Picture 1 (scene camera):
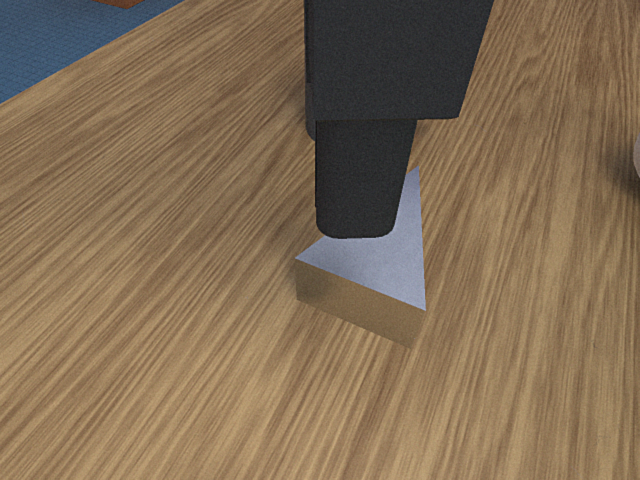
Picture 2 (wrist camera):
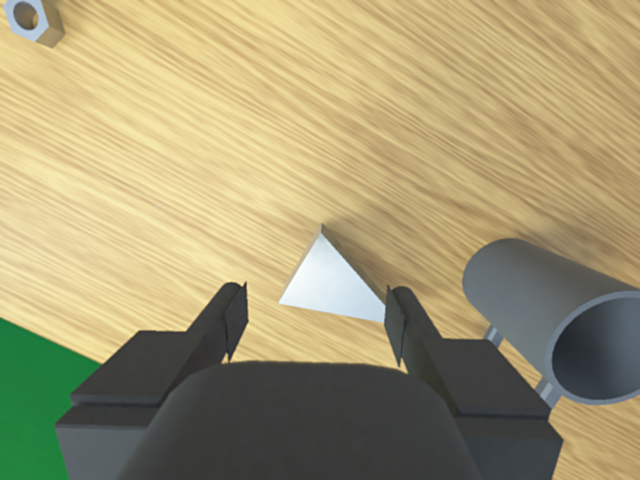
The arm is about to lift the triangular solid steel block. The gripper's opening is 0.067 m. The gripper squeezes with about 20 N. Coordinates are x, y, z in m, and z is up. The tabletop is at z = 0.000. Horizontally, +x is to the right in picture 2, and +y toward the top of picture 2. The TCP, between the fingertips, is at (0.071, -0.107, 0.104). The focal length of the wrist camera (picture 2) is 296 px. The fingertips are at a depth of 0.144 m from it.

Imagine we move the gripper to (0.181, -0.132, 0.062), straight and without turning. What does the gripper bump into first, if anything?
The mug

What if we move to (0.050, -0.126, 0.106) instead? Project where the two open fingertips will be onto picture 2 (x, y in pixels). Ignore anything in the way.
(208, 336) and (342, 340)

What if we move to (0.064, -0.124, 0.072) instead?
(252, 301) and (362, 304)

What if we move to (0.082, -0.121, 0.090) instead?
(275, 313) and (399, 317)
